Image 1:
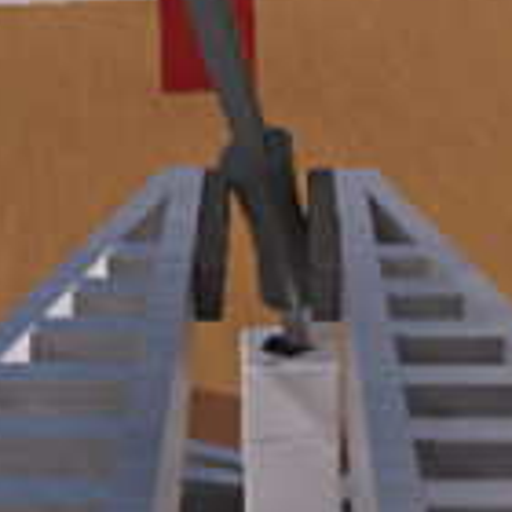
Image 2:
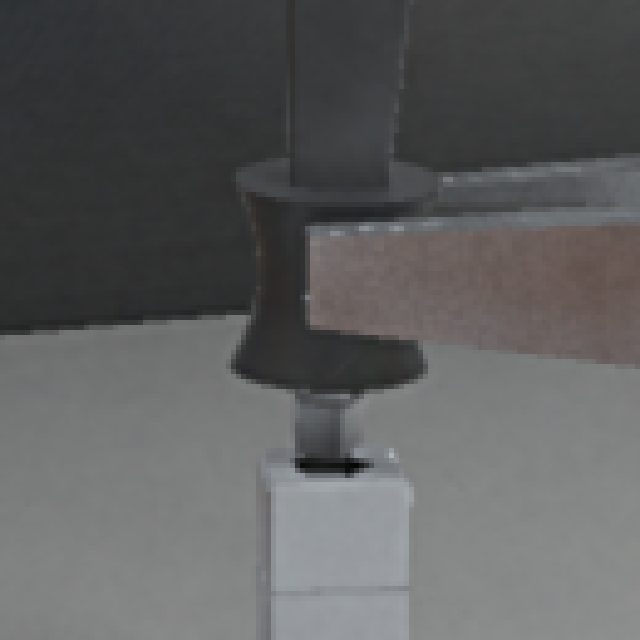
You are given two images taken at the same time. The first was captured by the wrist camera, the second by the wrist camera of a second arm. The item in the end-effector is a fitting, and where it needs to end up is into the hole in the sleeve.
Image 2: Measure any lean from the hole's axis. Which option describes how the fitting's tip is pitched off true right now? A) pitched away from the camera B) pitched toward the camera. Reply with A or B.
A
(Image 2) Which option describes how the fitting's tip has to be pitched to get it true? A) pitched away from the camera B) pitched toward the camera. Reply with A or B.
B
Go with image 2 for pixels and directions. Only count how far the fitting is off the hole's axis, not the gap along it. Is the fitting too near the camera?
No
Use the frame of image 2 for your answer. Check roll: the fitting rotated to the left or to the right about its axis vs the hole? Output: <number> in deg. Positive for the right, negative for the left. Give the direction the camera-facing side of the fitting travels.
-3
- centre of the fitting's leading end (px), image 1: (312, 335)
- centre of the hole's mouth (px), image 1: (288, 345)
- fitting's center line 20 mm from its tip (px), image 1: (249, 131)
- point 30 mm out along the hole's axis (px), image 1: (280, 20)
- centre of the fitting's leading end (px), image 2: (324, 443)
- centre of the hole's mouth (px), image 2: (331, 464)
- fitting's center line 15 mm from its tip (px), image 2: (336, 226)
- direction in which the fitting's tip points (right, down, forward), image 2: [-0.05, 0.89, 0.46]
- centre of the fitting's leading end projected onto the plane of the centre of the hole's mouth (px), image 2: (324, 454)
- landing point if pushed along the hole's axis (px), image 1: (312, 343)
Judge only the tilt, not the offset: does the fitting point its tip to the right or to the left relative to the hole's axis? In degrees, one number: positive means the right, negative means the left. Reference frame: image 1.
15
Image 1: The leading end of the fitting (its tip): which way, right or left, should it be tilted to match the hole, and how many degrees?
Left, 15°
